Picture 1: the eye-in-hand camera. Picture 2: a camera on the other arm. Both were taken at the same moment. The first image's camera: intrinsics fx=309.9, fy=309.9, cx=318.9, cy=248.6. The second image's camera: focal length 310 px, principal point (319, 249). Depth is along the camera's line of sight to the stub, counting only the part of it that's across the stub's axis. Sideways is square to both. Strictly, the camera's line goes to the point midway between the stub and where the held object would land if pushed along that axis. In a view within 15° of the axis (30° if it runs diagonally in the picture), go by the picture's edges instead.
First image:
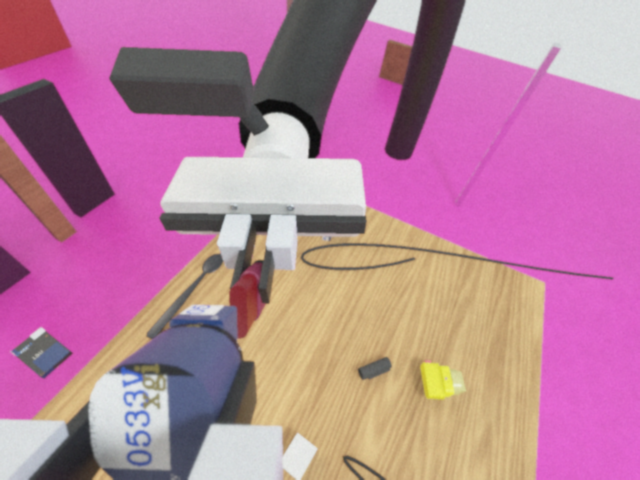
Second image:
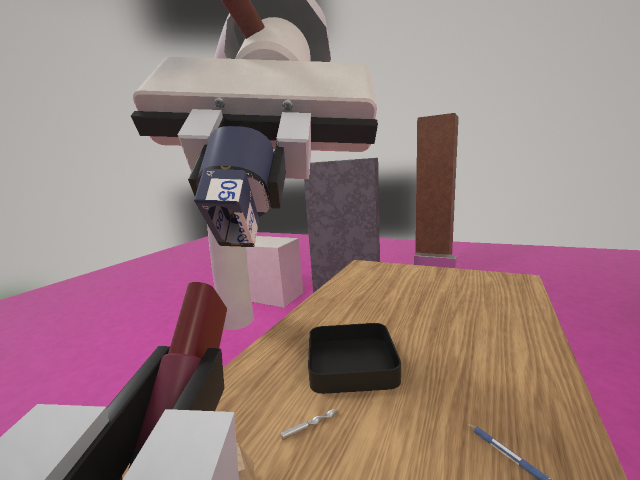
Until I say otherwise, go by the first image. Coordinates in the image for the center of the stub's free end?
(238, 312)
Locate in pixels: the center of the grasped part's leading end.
(214, 351)
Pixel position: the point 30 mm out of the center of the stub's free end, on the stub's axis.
(214, 345)
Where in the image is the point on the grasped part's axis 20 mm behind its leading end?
(189, 382)
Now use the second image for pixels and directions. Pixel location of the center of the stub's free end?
(209, 298)
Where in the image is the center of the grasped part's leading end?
(227, 226)
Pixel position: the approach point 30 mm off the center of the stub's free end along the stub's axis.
(226, 225)
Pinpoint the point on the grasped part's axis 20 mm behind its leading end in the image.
(236, 186)
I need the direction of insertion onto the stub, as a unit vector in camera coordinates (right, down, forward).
[-0.04, 0.85, -0.53]
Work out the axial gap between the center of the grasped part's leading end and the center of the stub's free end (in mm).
30.7
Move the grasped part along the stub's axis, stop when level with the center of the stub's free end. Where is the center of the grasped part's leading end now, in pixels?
(210, 300)
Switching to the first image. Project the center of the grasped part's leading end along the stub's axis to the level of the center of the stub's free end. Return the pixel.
(239, 316)
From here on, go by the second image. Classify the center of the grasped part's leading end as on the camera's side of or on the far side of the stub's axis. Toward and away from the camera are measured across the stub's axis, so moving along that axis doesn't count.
Far side
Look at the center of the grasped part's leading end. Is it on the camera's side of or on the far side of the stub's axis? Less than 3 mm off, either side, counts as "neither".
neither
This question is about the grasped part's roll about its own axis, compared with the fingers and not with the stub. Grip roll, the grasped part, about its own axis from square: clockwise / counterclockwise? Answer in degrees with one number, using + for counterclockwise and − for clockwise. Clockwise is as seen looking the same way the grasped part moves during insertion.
0
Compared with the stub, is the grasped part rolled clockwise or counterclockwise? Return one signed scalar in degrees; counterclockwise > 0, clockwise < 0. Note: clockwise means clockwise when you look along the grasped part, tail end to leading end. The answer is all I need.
0
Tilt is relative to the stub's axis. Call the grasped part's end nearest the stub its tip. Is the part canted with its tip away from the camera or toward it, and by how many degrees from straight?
Tip away from the camera, 3°
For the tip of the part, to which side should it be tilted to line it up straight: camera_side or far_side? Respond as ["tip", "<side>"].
["tip", "camera_side"]
